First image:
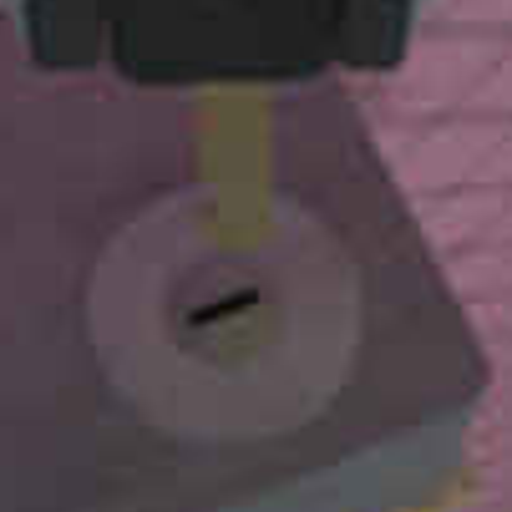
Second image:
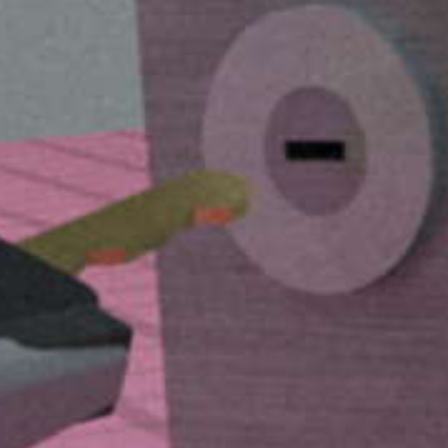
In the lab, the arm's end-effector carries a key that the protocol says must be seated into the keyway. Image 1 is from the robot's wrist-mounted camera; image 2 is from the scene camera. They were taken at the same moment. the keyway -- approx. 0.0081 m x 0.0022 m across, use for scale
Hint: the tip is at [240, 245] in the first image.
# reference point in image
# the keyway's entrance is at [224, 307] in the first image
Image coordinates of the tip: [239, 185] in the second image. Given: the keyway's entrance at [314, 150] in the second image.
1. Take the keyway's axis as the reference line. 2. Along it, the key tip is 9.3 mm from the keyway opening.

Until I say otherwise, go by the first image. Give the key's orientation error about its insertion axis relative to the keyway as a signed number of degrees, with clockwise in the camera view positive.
24°

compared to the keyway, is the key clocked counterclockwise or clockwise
clockwise

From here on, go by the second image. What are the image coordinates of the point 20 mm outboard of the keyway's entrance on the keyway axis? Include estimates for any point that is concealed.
[193, 173]

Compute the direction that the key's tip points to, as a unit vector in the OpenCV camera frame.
[0.56, -0.24, 0.79]

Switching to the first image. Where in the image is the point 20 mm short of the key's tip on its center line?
[230, 143]

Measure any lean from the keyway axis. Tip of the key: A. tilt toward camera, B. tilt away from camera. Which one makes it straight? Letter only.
B

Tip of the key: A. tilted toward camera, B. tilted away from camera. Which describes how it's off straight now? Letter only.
A

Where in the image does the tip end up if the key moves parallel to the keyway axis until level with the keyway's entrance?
[239, 278]

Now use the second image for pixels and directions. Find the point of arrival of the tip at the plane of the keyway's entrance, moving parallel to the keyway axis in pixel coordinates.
[295, 174]

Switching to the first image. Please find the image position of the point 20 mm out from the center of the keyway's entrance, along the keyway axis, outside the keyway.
[225, 236]

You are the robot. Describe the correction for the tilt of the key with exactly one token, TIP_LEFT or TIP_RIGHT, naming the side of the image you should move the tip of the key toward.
TIP_LEFT

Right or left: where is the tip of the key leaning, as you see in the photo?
right

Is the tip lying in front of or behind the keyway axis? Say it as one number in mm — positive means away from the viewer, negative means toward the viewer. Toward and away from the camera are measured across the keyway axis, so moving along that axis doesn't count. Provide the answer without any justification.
3.5

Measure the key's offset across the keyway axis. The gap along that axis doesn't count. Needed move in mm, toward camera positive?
3.5 mm

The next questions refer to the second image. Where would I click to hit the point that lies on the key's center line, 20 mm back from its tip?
[115, 236]

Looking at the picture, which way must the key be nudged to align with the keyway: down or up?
Up
